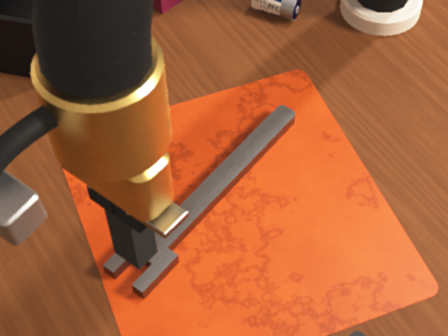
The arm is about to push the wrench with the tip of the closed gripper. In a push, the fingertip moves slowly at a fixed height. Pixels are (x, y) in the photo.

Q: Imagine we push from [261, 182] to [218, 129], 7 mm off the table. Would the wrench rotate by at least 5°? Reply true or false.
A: true
